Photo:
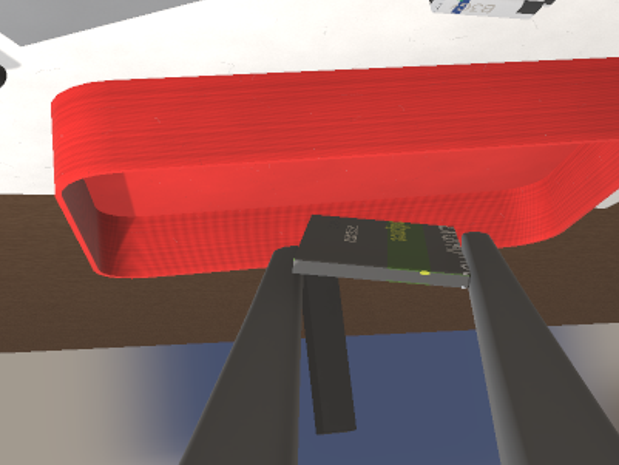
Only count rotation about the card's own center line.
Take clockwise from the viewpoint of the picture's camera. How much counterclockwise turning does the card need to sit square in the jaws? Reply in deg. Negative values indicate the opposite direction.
9
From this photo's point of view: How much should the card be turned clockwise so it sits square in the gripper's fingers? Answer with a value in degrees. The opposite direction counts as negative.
-9
